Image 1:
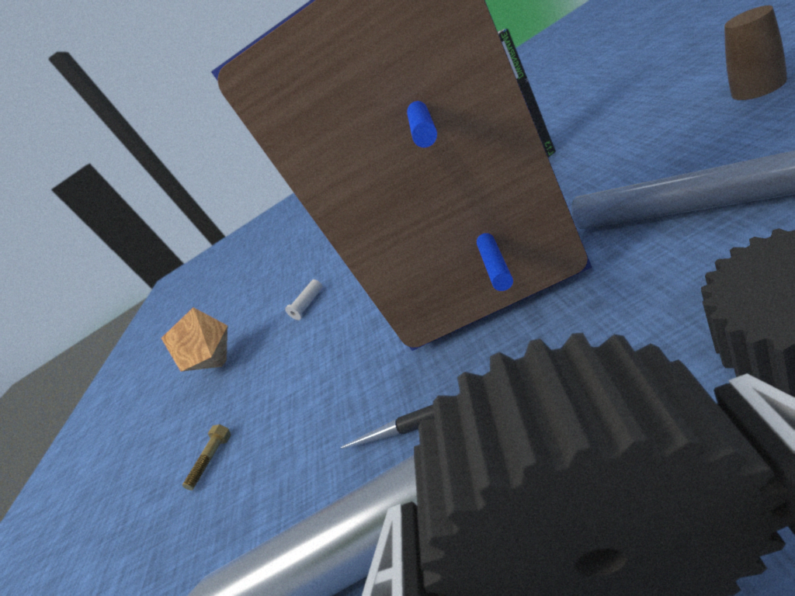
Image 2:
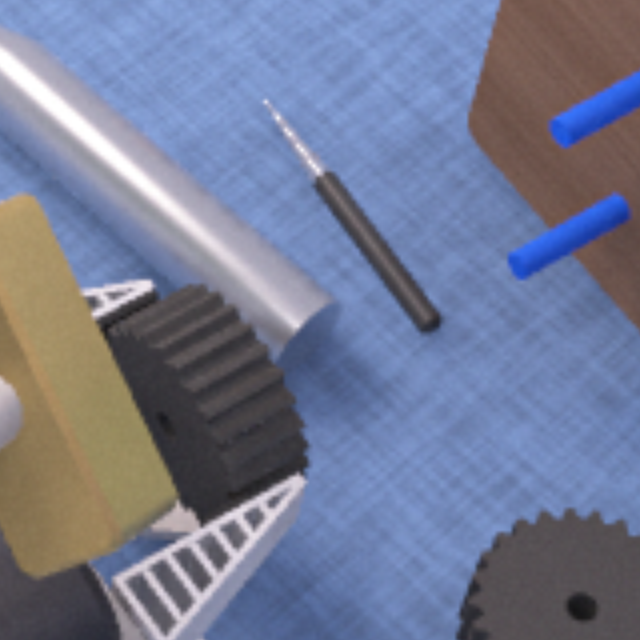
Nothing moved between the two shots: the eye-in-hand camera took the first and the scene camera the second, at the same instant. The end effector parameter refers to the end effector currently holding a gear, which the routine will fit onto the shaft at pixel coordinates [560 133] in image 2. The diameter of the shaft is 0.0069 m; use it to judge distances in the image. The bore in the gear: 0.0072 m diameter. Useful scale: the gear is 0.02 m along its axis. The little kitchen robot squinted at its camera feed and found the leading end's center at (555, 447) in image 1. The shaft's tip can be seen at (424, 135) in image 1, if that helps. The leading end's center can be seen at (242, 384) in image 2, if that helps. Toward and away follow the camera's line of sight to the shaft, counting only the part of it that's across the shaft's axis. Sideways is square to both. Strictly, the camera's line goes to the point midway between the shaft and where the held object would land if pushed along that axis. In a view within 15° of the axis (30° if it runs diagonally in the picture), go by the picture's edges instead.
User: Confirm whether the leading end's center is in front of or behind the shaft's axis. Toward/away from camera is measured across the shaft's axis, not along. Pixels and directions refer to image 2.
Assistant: Behind
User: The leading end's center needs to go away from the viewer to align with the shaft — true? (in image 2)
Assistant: No
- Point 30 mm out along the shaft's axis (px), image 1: (434, 167)
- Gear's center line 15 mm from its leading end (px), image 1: (587, 528)
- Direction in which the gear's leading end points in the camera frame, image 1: [-0.03, -0.53, 0.84]
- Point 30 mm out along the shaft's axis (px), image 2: (452, 193)
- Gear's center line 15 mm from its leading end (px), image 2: (186, 415)
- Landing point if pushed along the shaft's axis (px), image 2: (524, 224)
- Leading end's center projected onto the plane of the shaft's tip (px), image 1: (478, 246)
